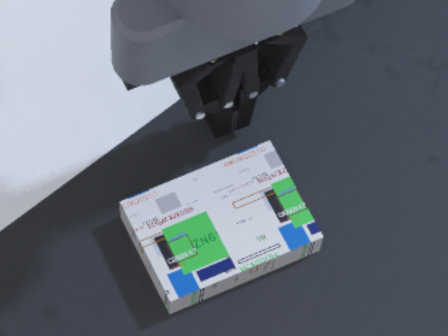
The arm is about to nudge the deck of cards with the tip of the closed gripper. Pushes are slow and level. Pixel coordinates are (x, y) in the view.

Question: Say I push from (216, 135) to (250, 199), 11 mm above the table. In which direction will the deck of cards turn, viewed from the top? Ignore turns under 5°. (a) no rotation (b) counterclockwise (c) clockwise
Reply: c
